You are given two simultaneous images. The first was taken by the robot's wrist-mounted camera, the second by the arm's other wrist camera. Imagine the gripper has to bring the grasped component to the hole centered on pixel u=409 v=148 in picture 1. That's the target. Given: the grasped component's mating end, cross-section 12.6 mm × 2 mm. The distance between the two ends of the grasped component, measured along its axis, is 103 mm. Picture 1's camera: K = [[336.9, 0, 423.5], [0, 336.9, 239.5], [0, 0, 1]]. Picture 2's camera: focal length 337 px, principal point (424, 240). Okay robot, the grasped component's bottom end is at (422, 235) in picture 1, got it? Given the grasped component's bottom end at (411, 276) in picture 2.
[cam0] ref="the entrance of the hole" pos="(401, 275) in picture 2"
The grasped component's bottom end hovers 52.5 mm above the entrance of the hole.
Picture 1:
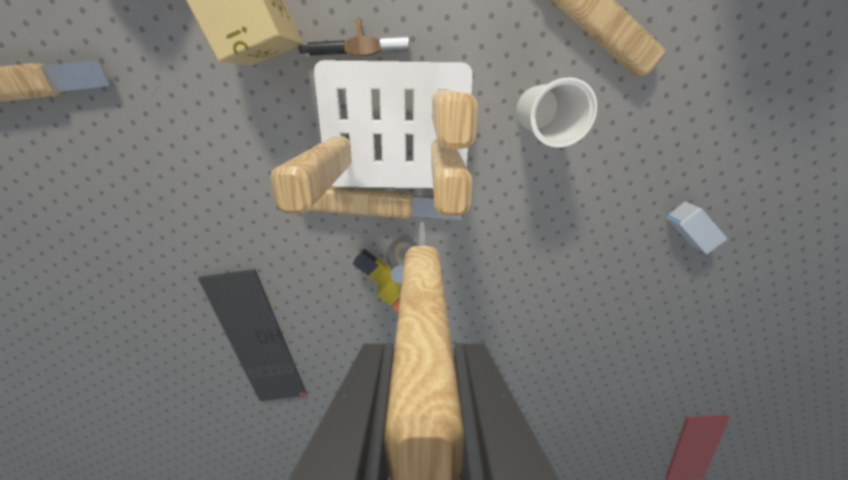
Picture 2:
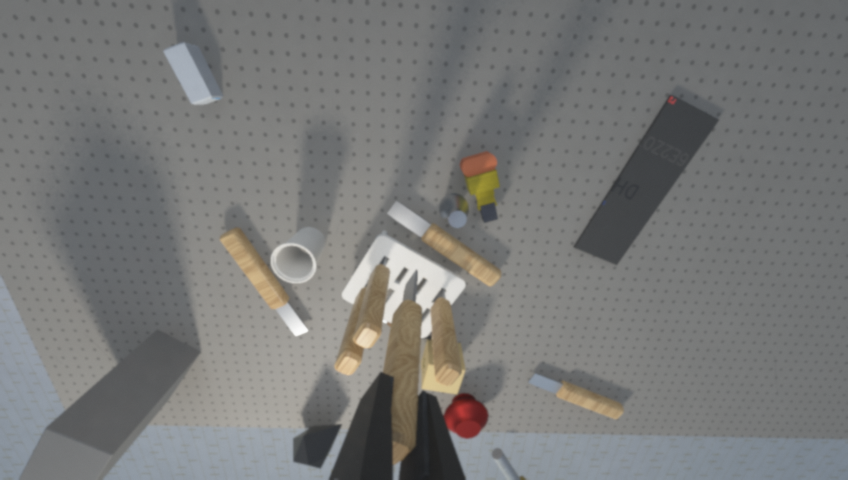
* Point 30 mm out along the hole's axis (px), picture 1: (406, 159)
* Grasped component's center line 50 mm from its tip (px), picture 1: (422, 290)
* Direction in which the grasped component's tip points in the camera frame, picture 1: [-0.01, -0.34, 0.94]
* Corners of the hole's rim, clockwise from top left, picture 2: (404, 267), (409, 269), (399, 284), (394, 281)
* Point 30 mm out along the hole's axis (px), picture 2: (399, 296)
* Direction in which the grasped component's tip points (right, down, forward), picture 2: [0.03, -0.44, 0.90]
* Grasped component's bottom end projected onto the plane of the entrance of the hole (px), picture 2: (412, 242)
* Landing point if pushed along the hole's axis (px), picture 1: (422, 198)
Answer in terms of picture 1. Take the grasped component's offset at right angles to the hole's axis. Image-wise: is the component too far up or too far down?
Too far down
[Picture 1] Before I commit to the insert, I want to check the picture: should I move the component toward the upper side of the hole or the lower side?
Move it toward the upper side in the picture.
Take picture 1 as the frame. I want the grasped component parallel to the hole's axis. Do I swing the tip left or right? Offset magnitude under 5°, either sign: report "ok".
ok
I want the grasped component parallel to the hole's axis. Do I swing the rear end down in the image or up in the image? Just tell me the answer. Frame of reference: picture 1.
Down
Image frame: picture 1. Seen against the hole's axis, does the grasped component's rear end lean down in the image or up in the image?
Up
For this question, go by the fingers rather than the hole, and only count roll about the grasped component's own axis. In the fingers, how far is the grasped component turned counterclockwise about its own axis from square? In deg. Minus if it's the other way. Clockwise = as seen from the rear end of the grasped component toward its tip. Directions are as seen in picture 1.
0
